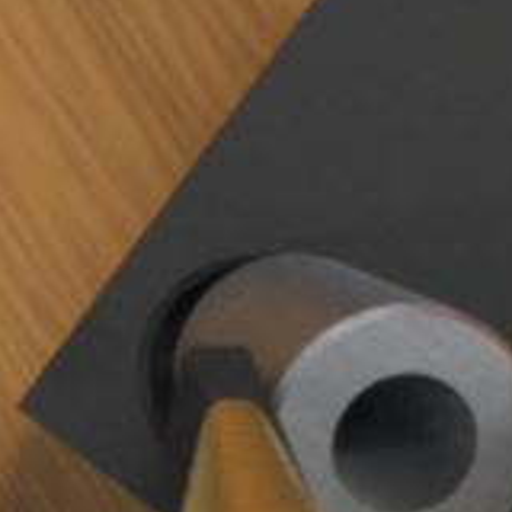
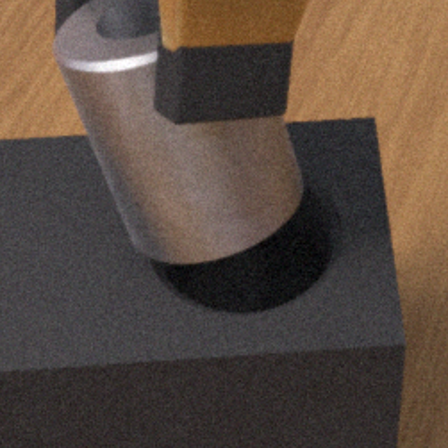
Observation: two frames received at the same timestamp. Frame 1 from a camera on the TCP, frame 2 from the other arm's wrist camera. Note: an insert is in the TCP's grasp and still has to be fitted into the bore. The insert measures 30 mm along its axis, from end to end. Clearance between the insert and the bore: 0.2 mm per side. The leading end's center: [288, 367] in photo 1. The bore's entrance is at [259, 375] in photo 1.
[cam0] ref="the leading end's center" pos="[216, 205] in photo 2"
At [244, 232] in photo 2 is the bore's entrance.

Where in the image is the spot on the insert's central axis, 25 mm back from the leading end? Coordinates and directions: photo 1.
[383, 430]
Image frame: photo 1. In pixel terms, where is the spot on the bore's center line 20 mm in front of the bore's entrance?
[245, 423]
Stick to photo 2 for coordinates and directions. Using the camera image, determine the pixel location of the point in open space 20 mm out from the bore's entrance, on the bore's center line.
[235, 136]
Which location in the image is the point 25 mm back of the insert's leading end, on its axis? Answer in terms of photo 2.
[157, 45]
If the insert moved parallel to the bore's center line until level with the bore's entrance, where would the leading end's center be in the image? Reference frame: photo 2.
[218, 226]
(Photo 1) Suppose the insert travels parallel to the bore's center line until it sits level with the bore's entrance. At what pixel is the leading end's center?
[290, 358]
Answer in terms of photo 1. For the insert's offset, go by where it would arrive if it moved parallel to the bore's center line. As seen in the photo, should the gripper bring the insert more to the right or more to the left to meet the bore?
It should bring it more to the left.
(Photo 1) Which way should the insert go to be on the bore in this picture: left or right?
left
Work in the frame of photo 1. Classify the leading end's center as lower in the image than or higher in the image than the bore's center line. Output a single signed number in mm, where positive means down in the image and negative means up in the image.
-2.2
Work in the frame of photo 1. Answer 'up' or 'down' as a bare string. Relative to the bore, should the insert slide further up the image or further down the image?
down
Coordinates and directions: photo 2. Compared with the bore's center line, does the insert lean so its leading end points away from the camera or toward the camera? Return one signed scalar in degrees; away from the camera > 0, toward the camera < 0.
-19
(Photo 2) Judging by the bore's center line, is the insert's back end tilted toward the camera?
no
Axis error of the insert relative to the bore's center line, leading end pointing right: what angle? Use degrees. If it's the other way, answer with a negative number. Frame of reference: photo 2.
+11
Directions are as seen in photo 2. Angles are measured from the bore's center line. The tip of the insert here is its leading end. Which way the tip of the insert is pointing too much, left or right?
It points too much to the right.
